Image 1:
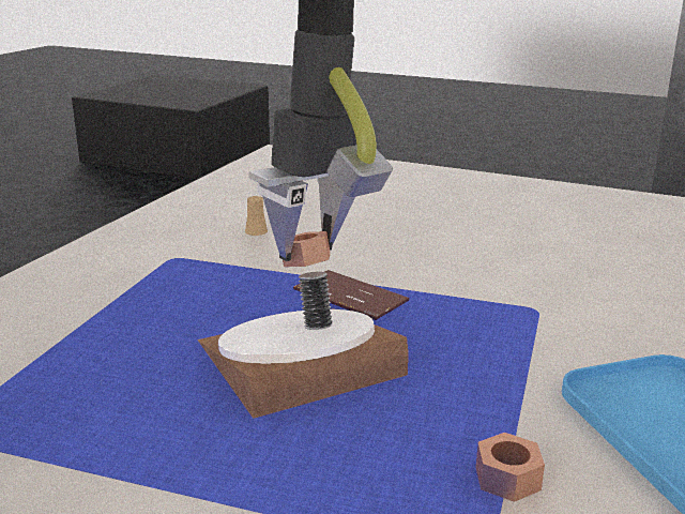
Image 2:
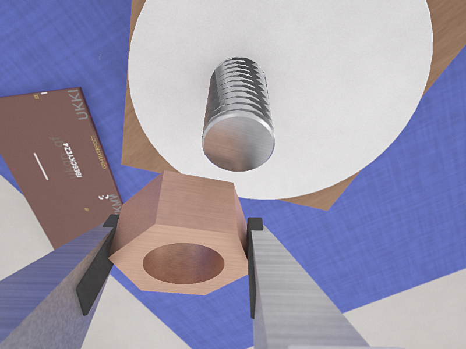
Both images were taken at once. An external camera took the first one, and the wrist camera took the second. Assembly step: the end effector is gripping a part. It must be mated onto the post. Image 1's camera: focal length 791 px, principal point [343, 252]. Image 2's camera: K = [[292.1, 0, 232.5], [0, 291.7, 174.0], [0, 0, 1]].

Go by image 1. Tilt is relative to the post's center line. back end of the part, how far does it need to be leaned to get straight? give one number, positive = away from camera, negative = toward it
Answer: +2.0°
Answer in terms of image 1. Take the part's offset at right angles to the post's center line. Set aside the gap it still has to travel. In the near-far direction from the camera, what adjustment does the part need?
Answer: Move it nearer the camera.
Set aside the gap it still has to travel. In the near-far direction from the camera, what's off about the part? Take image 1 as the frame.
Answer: It's too far from the camera.
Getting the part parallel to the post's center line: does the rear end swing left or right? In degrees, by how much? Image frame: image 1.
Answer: Right, 3.6 degrees
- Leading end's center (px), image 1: [307, 260]
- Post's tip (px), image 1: [312, 274]
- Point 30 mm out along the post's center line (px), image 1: [308, 238]
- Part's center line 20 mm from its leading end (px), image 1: [303, 237]
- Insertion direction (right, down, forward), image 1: [0.11, 0.98, 0.17]
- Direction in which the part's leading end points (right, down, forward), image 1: [0.17, 0.96, 0.21]
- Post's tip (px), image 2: [238, 146]
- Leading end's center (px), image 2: [187, 213]
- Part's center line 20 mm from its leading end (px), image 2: [184, 264]
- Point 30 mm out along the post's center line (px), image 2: [238, 223]
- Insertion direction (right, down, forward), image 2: [0.01, -0.68, 0.73]
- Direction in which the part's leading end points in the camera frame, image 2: [-0.06, -0.69, 0.72]
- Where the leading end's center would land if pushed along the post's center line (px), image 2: [189, 199]
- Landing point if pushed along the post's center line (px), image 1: [308, 267]
